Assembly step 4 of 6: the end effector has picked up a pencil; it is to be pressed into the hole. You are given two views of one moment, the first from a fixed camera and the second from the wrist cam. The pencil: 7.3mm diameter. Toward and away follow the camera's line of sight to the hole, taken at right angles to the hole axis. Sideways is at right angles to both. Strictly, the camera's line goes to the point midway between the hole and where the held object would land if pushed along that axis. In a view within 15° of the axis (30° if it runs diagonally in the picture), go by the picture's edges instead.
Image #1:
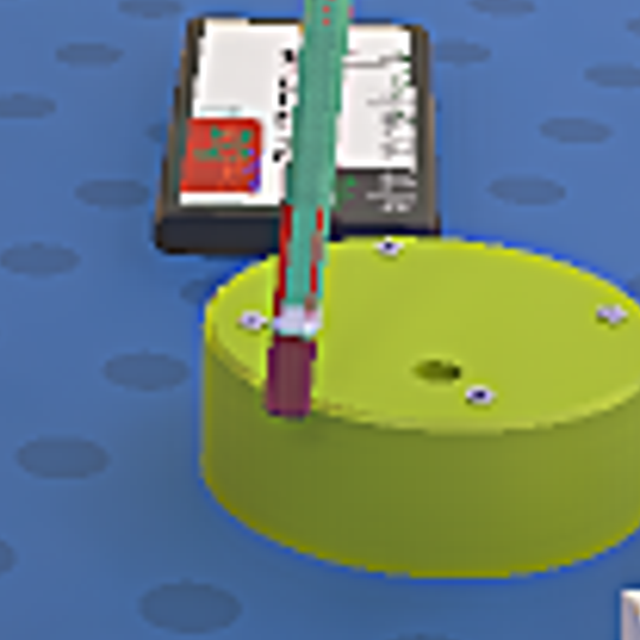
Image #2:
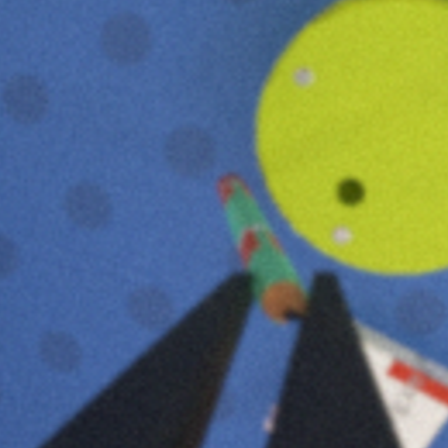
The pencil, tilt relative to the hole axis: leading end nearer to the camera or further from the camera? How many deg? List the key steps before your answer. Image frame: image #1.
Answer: If it were straight, the pencil would be seen about 64° from end-on
It's seen about 82° from end-on
Its back end leans 82 - 64 = 18° further from the camera, so its leading end points nearer to the camera
So: Nearer, 18 deg
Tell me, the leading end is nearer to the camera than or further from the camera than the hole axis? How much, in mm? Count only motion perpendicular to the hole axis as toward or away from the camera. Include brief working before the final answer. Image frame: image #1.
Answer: Image #1: leading end at (285, 415), hole at (437, 371)
Image #2: leading end at (231, 186), hole at (350, 192)
Let g be the gap along the axis, d the offset away from image #1's camera, and s the offset to the right in image #1
s ≈ -23.3 mm
In image #1 it looks -8.3 mm out along the axis: 0.91 g + 0.42 d + 0.01 s = -8.3
In image #2 it looks 5.5 mm out along the axis: 0.33 g - 0.8 d + 0.51 s = 5.5
Solving: g = 1.0 mm, d = -21.3 mm
So: Nearer, 21.3 mm
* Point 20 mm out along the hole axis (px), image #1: (442, 255)
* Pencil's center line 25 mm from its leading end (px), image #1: (302, 254)
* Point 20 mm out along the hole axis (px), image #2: (344, 218)
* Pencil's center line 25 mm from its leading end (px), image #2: (237, 201)
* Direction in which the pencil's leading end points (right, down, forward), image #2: [-0.25, -0.12, 0.96]
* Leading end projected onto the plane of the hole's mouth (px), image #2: (231, 185)
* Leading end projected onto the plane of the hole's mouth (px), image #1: (285, 421)
